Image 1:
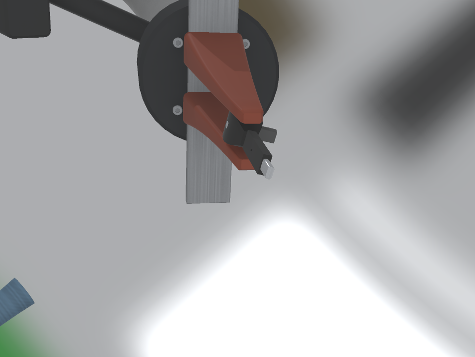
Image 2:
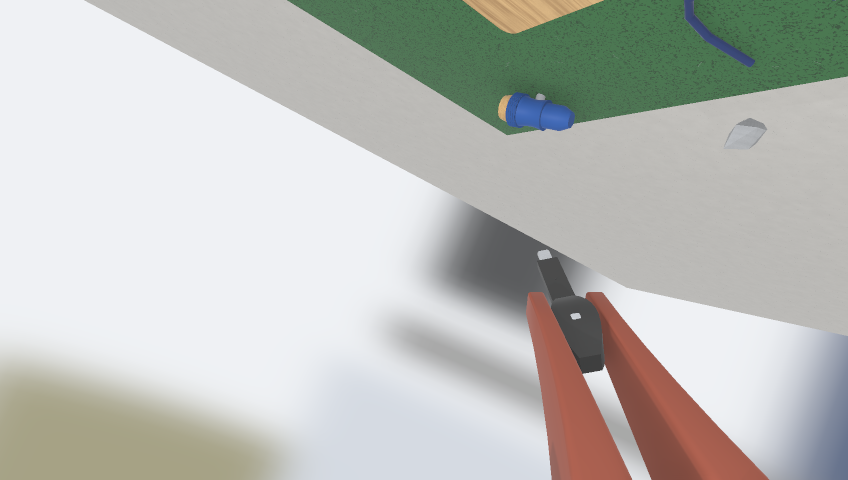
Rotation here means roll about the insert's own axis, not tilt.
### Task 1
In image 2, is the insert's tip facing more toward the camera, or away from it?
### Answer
Away

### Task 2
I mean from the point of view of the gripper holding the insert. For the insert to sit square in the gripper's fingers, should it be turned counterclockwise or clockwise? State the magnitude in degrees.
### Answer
Clockwise, 13°
